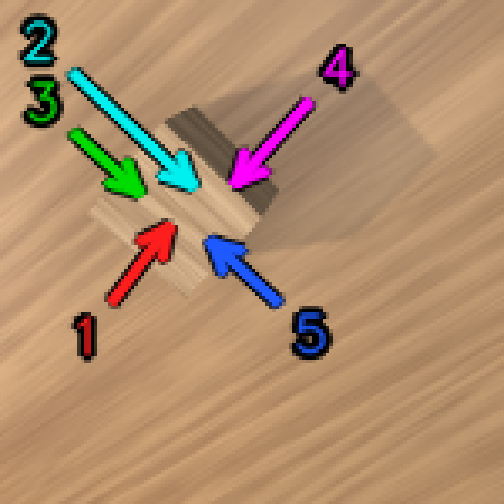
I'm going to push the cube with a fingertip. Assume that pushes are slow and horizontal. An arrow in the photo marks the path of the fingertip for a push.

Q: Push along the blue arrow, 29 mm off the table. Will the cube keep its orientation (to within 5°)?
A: Yes.
